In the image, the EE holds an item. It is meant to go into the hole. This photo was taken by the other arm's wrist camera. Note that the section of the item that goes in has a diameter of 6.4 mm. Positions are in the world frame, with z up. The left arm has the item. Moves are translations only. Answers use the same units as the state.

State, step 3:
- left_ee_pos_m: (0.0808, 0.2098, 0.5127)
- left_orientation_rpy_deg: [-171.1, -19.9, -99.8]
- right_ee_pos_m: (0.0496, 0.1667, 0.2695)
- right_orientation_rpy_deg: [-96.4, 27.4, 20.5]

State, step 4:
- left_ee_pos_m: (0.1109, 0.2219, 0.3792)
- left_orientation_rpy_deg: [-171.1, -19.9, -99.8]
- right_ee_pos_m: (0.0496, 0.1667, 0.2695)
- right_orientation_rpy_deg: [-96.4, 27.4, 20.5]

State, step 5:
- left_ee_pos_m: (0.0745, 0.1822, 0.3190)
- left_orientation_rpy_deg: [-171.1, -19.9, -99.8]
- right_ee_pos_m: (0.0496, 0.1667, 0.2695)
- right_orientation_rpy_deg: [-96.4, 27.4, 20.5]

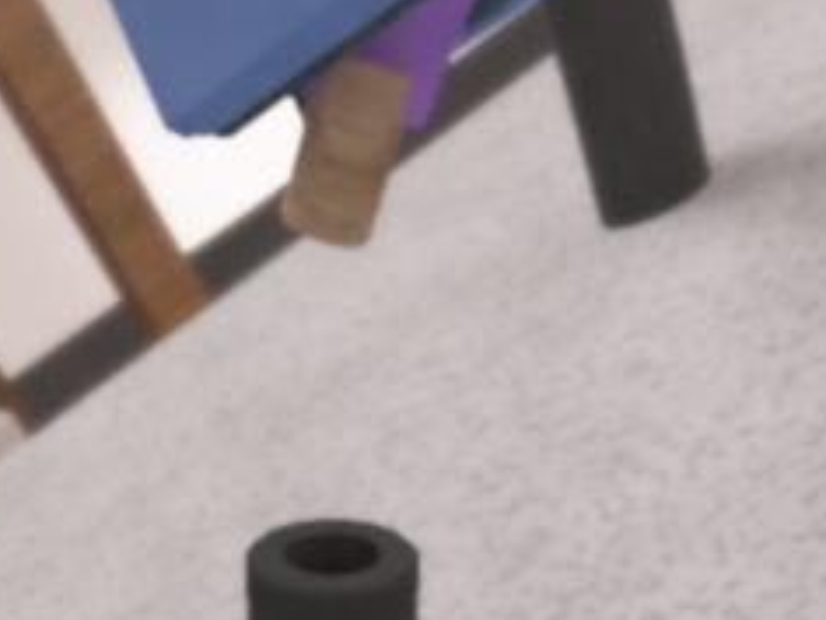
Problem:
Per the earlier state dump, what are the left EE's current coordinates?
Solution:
(0.0745, 0.1822, 0.3190)
